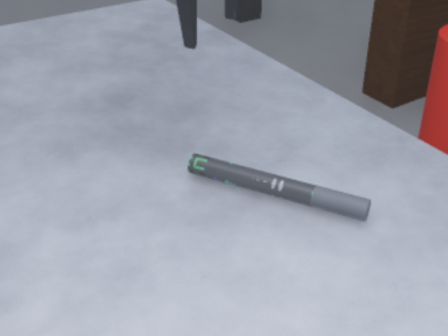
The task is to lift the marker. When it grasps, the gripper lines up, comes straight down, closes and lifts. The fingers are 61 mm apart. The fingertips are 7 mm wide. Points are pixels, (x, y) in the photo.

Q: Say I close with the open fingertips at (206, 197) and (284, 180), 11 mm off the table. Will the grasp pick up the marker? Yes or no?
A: No
